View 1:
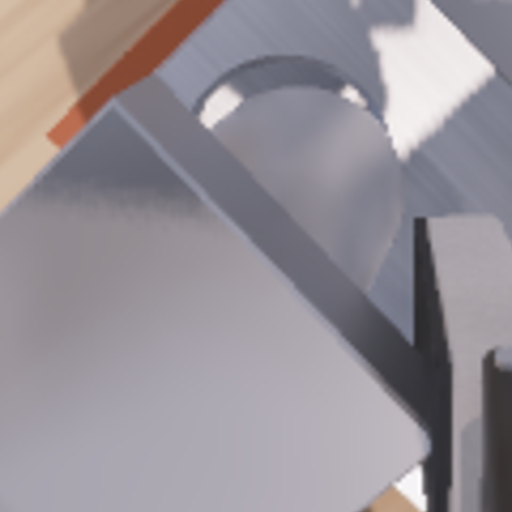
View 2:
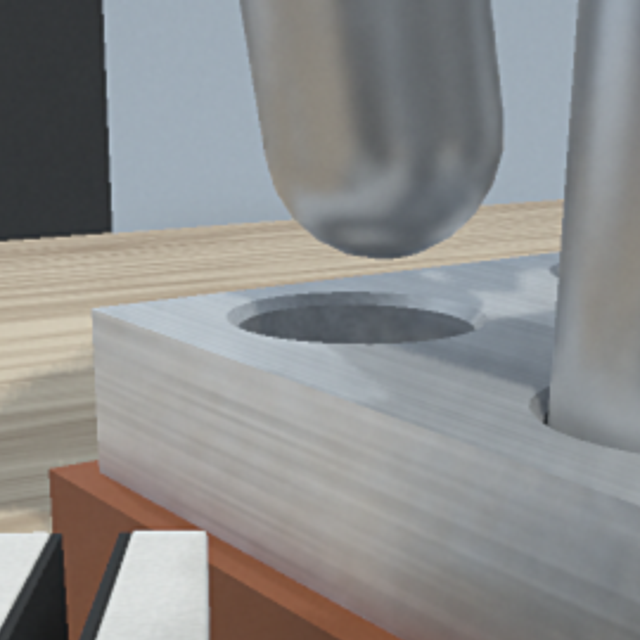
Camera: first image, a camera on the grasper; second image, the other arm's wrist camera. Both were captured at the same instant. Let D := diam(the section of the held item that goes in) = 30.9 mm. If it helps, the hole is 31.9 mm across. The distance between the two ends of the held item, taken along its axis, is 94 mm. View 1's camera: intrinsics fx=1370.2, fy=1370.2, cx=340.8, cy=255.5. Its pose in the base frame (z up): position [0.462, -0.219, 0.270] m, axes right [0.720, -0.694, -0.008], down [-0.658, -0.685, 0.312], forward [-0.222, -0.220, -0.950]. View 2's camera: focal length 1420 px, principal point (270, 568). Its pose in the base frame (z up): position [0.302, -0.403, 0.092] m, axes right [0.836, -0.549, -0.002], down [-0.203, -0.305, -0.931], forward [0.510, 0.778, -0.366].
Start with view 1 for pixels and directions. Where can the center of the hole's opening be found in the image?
(286, 161)
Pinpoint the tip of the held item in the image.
(318, 167)
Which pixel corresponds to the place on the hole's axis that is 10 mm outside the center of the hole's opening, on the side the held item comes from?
(283, 177)
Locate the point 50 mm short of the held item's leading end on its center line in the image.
(240, 267)
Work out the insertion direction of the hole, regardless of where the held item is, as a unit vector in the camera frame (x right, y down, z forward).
[0.01, -0.31, 0.95]
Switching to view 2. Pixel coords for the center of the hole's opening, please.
(356, 315)
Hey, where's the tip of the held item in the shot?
(399, 254)
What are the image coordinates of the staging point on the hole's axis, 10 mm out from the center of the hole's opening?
(357, 240)
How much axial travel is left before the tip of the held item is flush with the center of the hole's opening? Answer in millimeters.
8.1 mm
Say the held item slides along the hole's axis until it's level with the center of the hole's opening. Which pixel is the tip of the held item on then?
(397, 315)
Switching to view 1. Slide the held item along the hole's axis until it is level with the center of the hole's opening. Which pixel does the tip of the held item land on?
(320, 154)
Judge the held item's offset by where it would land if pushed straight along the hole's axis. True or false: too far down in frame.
False
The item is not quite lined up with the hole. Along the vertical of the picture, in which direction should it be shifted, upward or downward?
Downward
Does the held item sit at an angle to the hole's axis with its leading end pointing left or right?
right
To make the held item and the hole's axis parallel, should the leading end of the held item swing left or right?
left
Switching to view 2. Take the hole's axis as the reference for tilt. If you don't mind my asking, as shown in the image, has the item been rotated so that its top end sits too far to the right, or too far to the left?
Its top end sits 10° too far to the left.
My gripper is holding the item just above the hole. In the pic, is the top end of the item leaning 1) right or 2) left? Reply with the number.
2
